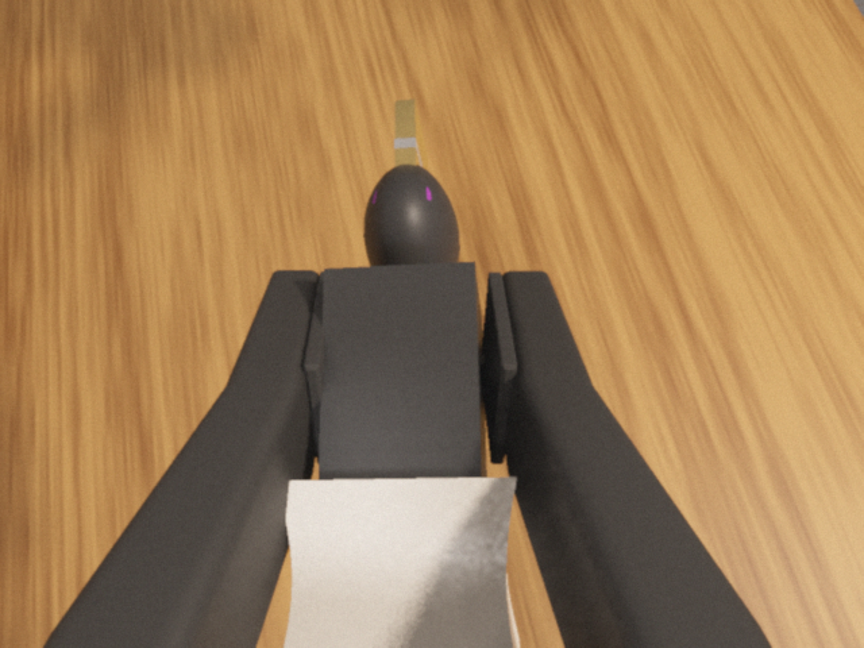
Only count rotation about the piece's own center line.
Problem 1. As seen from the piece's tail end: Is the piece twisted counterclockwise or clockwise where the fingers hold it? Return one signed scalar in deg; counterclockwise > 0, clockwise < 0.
8
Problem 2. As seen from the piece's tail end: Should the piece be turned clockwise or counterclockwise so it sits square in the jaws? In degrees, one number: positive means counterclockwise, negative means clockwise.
-8
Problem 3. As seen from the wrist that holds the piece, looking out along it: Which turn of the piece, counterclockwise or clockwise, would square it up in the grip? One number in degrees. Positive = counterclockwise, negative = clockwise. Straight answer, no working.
-8
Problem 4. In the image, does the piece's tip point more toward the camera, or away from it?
away
